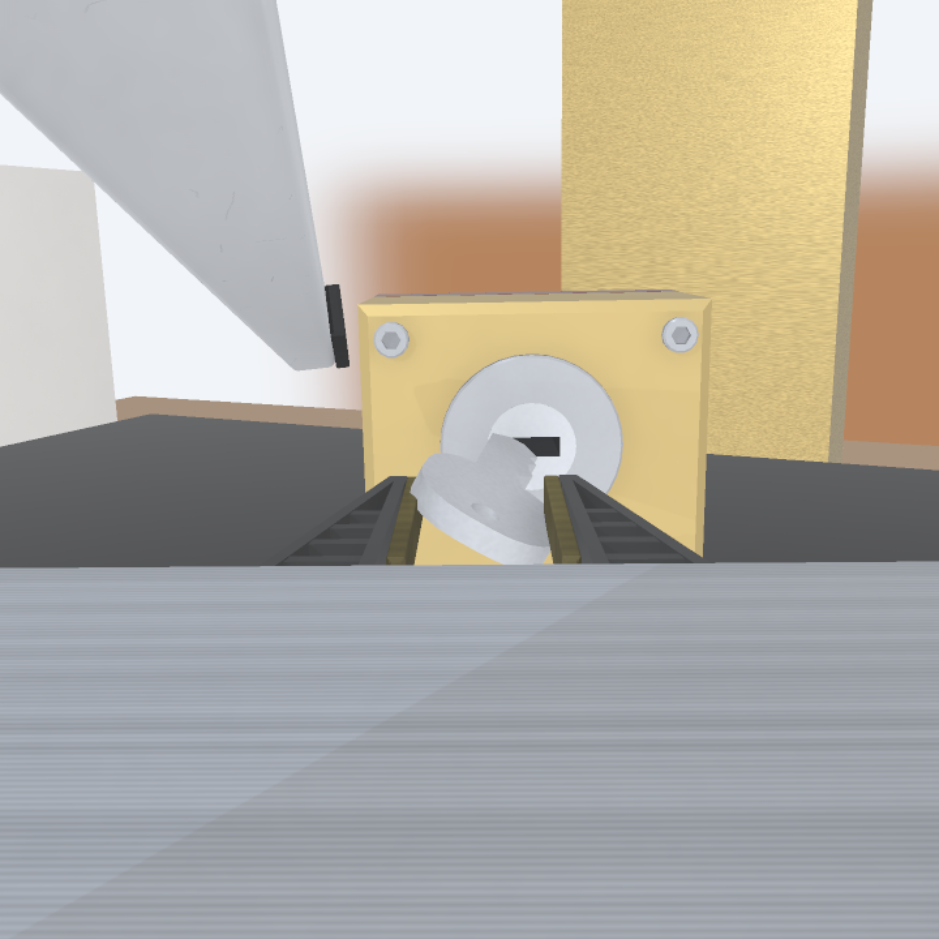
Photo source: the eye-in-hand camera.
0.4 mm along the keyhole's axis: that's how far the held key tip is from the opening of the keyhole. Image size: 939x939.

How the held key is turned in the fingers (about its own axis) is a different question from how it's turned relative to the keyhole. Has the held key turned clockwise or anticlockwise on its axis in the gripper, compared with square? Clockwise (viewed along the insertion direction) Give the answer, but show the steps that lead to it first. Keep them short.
Across its tip, its midline runs from [507, 443] to [521, 451]
Square in the fingers, that would run from [506, 447] to [522, 448]
So it's rolled about 28° clockwise
Answer: Clockwise

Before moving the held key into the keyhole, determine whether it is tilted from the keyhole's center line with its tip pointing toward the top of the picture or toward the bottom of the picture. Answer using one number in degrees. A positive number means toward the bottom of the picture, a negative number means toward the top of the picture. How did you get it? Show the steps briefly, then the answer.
Tip at [514, 447]
30 mm back along its center line: [487, 505]
If it were straight, that would be at [523, 492]
The difference has a component of 14.2 px toward the bottom of the picture
At about 7.27 px/mm, that's 14.2 / 7.27 = 2.0 mm
Its rear end leans asin(2.0 / 30) = 4° that way, so its tip points toward the top of the picture
Answer: -4

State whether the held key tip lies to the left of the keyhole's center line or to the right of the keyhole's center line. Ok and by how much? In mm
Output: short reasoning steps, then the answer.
Tip at [514, 447], keyhole at [531, 446]
Gap along the axis ≈ 0.4 mm
Pushed straight in, it lands at [514, 447]
Its miss has a component of 17.4 px to the left
Scale that way ≈ 6.14 px/mm
Offset = 17.4 / 6.14 = 2.8 mm
Answer: 2.8 mm left

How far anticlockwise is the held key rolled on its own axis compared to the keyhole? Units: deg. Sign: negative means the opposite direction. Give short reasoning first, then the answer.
Across its tip, its midline runs from [507, 443] to [521, 451]
Matched to the keyhole, that would run from [506, 447] to [522, 447]
So it's rolled about 29° clockwise
Answer: -29

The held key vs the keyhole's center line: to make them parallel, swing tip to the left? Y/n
Yes
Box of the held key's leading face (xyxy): [503, 437, 525, 458]
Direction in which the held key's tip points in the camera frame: [0.16, -0.28, 0.95]
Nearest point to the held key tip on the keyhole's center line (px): [531, 447]
